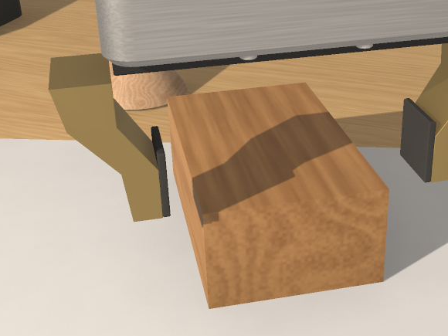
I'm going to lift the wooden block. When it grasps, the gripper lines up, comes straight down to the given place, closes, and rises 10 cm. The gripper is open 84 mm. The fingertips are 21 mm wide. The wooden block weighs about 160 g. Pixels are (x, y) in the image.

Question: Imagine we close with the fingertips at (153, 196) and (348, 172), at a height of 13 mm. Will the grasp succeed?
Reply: Yes
